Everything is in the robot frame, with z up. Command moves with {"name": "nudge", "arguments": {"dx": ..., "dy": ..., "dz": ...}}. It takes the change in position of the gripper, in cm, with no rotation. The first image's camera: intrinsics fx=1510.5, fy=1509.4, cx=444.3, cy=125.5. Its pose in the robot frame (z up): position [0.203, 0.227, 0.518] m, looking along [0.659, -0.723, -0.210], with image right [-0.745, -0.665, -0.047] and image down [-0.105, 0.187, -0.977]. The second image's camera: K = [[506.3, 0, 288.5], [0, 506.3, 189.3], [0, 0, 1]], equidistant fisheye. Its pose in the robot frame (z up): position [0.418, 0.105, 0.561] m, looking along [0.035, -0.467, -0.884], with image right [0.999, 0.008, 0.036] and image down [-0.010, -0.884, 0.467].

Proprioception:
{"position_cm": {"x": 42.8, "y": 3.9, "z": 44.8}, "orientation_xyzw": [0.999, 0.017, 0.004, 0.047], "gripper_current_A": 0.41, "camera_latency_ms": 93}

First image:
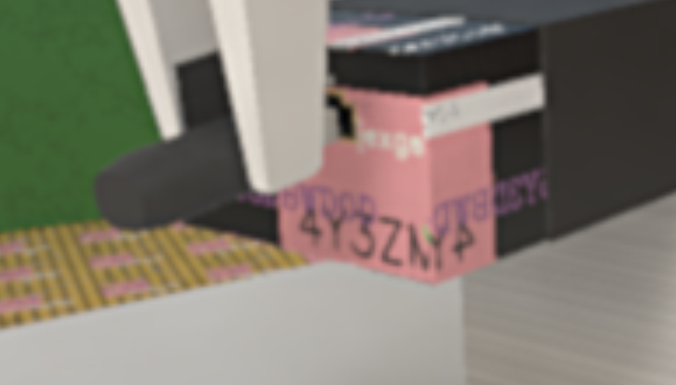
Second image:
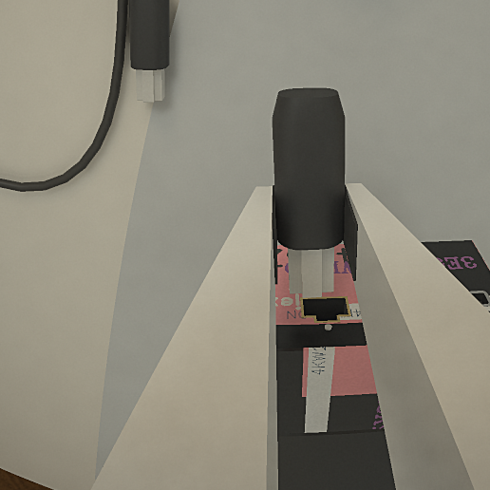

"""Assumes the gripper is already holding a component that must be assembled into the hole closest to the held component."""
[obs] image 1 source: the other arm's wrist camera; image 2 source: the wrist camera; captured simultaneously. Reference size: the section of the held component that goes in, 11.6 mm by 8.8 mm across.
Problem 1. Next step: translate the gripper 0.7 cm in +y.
{"name": "nudge", "arguments": {"dx": 0.0, "dy": 0.7, "dz": 0.0}}
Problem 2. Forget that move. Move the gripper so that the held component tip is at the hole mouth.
{"name": "nudge", "arguments": {"dx": 0.5, "dy": -0.9, "dz": -0.2}}
